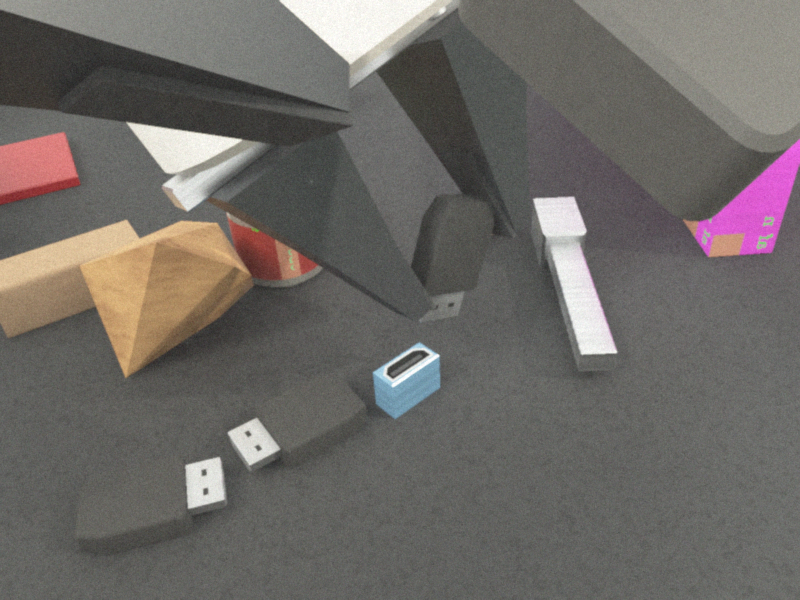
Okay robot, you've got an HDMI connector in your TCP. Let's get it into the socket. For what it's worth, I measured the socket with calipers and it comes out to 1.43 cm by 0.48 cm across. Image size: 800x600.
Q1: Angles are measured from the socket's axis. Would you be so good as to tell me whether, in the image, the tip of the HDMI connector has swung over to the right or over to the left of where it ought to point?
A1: It has swung 15° over to the left.

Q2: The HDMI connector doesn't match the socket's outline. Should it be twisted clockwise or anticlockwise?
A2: anticlockwise

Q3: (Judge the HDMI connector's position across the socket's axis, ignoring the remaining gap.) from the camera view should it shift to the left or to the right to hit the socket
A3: to the left

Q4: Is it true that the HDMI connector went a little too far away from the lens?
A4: Yes

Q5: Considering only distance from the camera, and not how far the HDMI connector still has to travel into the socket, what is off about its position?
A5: It is too far from the camera

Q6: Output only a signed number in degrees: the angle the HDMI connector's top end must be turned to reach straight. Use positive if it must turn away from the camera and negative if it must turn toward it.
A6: -13
